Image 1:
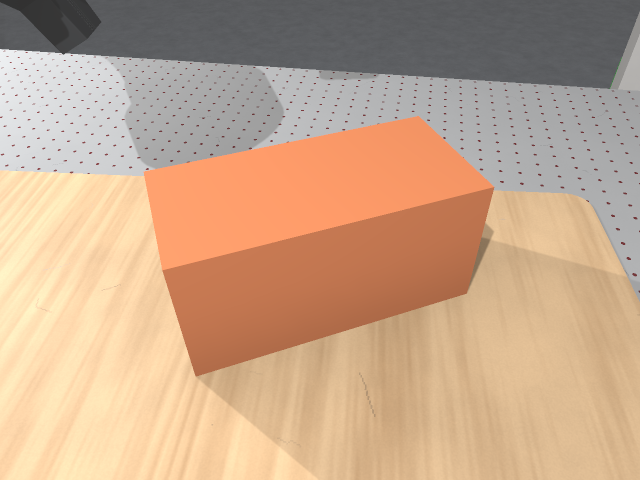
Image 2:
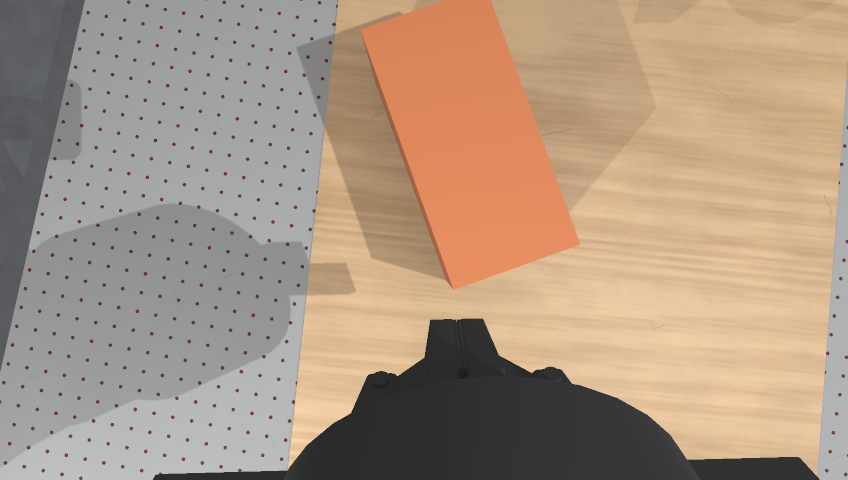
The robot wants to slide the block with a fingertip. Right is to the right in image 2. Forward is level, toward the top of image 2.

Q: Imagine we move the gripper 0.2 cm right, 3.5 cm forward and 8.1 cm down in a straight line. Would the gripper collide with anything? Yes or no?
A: Yes
